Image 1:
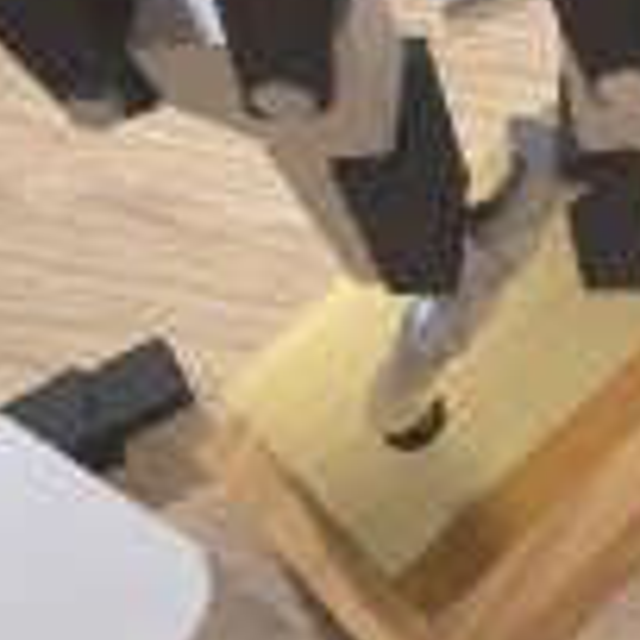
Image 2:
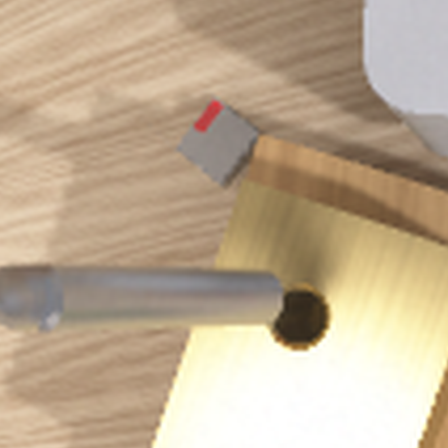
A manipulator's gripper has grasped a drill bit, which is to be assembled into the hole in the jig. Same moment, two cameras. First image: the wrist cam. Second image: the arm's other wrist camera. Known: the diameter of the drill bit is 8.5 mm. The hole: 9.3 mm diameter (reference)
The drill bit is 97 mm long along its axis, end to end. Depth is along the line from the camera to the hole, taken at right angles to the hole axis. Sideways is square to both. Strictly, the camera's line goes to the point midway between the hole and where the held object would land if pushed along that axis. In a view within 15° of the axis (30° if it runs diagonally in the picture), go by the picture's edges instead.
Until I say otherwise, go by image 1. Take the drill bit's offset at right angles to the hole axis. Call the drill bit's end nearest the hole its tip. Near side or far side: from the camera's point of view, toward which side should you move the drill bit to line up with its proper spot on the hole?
Far side
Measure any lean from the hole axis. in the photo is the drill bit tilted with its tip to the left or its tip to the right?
left
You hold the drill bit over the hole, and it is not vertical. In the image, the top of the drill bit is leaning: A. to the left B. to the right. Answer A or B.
B
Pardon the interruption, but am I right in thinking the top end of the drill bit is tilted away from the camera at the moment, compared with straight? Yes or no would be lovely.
No
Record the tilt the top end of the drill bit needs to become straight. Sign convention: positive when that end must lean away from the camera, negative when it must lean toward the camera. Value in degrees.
18°
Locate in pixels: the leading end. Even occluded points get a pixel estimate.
[391, 405]
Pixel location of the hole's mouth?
[411, 417]
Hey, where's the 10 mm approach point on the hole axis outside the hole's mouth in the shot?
[397, 392]
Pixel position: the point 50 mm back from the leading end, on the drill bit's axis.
[449, 309]
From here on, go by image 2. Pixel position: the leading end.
[265, 297]
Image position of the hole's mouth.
[298, 317]
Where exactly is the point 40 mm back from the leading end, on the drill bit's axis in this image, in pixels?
[59, 297]
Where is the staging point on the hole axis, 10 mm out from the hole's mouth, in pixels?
[280, 316]
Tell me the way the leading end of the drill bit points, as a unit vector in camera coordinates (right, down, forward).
[0.74, -0.02, 0.68]
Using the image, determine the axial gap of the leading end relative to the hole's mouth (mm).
13 mm
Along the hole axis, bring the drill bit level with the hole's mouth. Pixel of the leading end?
[289, 299]
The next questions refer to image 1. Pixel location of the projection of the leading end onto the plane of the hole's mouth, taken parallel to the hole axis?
[410, 437]
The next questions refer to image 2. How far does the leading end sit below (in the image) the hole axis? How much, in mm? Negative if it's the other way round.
-3
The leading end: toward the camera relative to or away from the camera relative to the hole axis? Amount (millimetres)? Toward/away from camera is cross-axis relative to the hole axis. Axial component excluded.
away, 2 mm
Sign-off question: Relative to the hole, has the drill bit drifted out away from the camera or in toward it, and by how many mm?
Out away from the camera, 2 mm
